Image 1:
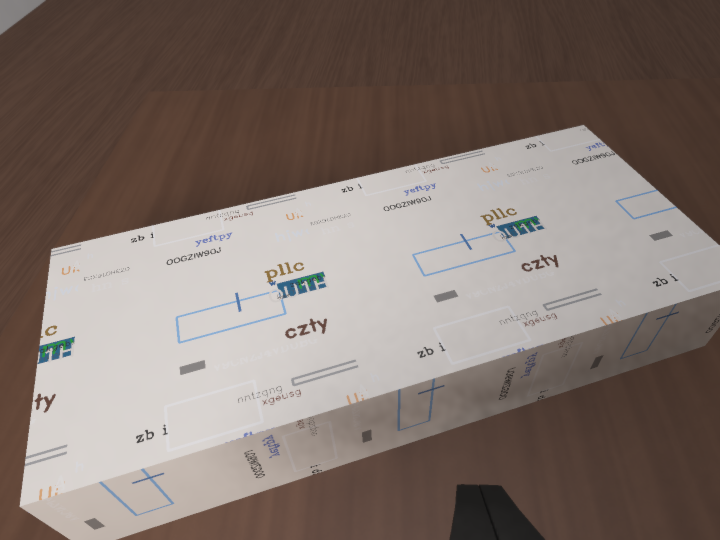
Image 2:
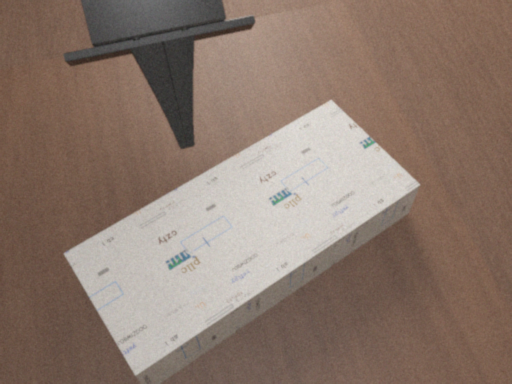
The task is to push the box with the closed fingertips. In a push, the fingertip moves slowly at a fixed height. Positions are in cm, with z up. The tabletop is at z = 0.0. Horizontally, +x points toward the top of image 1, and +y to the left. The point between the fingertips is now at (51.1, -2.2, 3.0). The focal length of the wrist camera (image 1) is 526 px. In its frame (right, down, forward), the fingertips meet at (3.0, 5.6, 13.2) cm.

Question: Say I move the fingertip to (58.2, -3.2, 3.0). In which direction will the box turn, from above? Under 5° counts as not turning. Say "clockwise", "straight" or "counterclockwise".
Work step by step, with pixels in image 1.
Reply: The push goes from (478, 492) to (475, 277).
In image 1, it goes mostly up.
The center of mass is at (380, 297). Projected to the push's height, it's at (380, 276).
The push's line passes right of the center of mass.
Pushing up, right of the center of mass, turns it counterclockwise.
Answer: counterclockwise

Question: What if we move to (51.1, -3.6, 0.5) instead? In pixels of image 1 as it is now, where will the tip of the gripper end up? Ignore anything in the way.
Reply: (514, 522)

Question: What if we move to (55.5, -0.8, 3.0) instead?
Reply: (409, 345)
